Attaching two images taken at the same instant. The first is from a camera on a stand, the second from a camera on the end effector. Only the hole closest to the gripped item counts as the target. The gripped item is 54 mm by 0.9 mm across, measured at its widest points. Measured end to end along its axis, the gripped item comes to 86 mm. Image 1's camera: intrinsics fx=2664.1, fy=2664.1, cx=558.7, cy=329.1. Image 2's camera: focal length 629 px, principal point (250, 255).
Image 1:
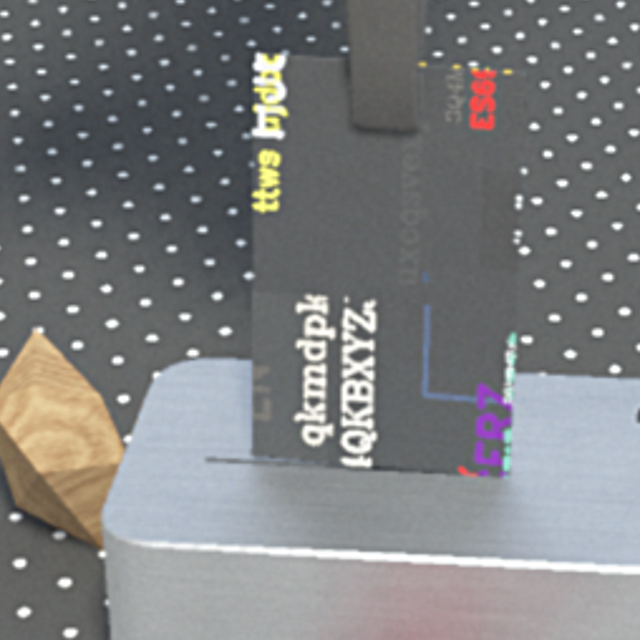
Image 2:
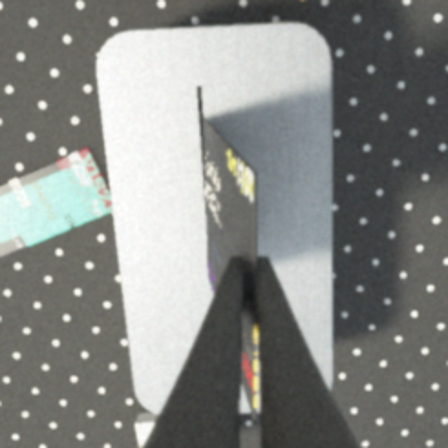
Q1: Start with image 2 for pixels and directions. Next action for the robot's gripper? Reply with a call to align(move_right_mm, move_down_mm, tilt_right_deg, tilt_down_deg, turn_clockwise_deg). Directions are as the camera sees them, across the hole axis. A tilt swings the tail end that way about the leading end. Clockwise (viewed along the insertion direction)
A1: align(-0.4, -9.4, -10, -1, -2)
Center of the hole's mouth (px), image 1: (335, 466)
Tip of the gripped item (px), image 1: (380, 466)
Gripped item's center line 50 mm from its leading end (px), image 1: (386, 237)
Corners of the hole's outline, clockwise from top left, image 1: (208, 457), (464, 470), (463, 475), (206, 461)
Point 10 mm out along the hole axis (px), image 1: (333, 425)
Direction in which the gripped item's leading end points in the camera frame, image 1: [-0.05, 0.94, 0.34]
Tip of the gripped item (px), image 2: (206, 201)
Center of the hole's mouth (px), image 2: (204, 172)
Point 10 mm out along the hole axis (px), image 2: (202, 178)
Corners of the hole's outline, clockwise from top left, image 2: (196, 87), (201, 87), (212, 250), (207, 250)
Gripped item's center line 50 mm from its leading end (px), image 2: (229, 249)
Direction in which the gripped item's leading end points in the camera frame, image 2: [-0.18, -0.33, 0.93]
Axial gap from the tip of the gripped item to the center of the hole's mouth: 0.5 mm
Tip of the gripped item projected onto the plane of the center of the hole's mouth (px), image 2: (206, 200)
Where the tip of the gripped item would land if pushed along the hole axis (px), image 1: (380, 468)
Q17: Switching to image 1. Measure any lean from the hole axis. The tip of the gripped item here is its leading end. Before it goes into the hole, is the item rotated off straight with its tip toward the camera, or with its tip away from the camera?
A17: It's rotated with its tip toward the camera.
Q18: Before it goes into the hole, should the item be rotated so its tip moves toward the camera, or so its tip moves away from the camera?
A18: It should be rotated so its tip moves away from the camera.
